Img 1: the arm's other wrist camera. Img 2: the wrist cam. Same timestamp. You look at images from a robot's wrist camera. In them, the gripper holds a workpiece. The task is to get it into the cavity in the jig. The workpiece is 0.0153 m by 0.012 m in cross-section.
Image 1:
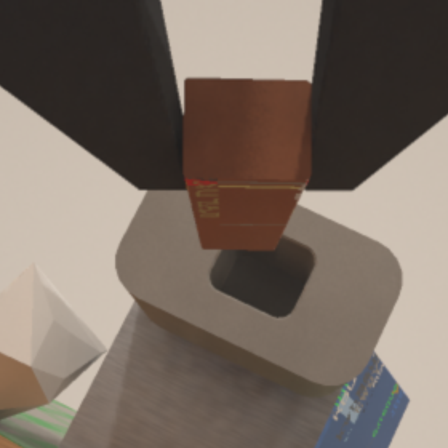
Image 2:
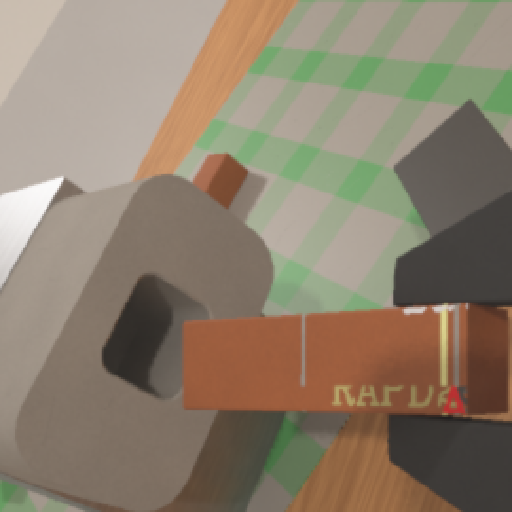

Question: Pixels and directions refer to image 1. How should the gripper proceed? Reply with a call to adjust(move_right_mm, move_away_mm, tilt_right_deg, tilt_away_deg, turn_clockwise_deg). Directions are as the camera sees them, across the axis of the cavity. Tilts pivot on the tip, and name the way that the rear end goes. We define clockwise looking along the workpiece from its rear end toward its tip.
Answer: adjust(5.3, -3.8, -2, 8, 26)
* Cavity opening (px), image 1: [262, 268]
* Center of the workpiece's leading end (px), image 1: [238, 220]
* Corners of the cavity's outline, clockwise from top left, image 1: [238, 215], [320, 254], [287, 323], [203, 283]
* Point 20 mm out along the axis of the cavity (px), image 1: [264, 243]
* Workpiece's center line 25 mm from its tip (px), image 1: [241, 191]
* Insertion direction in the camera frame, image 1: [-0.01, 0.14, 0.99]
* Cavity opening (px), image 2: [160, 337]
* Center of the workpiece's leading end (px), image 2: [209, 365]
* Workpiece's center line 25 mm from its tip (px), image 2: [315, 363]
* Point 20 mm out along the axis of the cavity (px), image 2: [218, 337]
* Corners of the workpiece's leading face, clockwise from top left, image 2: [183, 321], [235, 325], [234, 407], [182, 409]
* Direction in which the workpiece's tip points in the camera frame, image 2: [-0.84, 0.02, 0.54]
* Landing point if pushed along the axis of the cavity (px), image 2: [142, 363]
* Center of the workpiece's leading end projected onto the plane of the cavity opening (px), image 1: [240, 253]

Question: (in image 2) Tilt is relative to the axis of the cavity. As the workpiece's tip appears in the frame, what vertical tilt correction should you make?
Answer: Tip tilted up

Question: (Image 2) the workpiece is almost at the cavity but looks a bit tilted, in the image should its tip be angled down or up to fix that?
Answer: its tip should be angled up.
